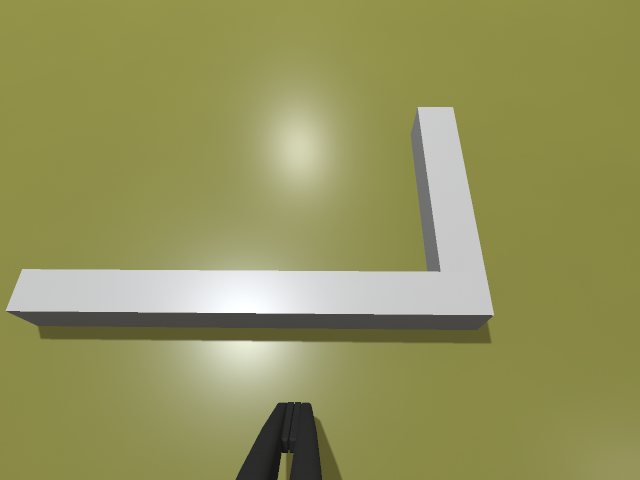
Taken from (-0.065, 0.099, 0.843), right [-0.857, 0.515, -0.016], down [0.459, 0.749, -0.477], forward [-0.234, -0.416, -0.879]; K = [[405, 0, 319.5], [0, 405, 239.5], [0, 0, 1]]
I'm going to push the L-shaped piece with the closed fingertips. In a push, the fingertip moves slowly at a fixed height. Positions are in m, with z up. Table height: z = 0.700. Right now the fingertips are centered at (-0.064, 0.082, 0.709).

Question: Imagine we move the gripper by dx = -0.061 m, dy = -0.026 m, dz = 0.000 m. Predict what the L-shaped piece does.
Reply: It slides, and turns counterclockwise by about 15° (seen from above).

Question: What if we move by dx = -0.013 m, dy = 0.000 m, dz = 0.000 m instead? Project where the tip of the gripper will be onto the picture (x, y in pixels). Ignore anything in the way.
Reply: (331, 384)
